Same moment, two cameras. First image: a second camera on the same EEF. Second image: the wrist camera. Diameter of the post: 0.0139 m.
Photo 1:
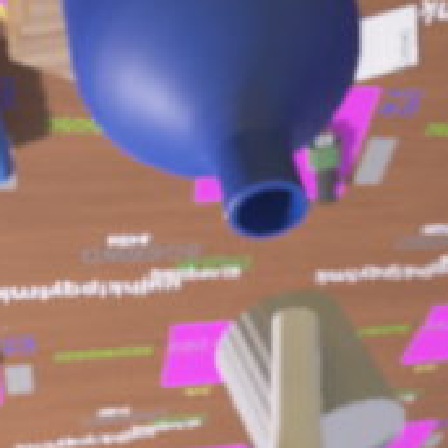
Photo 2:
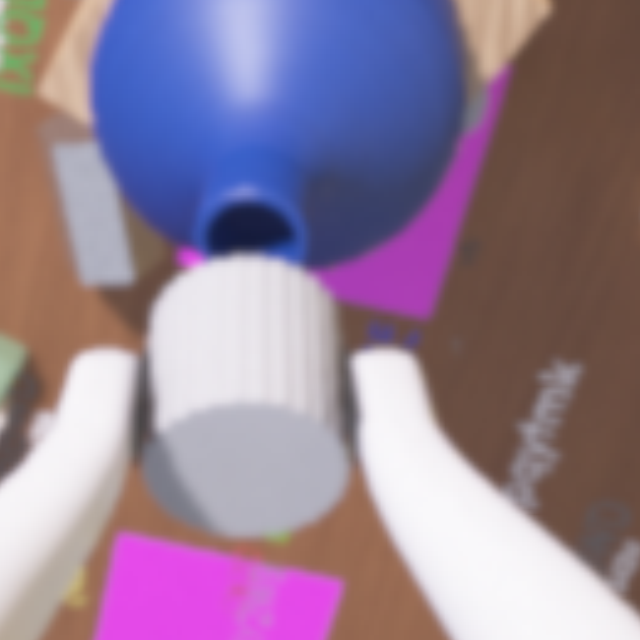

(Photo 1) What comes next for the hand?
Tilt the held piece's tail end 10.4° left and 3.6° away from the camera, pivoting on its leading end. Move the held piece 4.0 mm right and 2.6 mm away from the camera. Then push it straight on.
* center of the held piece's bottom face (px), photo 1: [280, 337]
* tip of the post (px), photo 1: [269, 211]
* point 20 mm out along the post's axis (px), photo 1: [299, 309]
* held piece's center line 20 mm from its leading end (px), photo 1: [339, 446]
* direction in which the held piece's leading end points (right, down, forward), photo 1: [-0.42, -0.74, 0.52]
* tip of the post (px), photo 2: [250, 241]
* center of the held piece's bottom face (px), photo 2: [246, 328]
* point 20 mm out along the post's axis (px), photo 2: [234, 332]
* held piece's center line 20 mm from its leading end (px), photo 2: [246, 471]
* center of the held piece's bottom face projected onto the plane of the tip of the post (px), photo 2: [266, 210]
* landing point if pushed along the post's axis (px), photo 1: [242, 208]
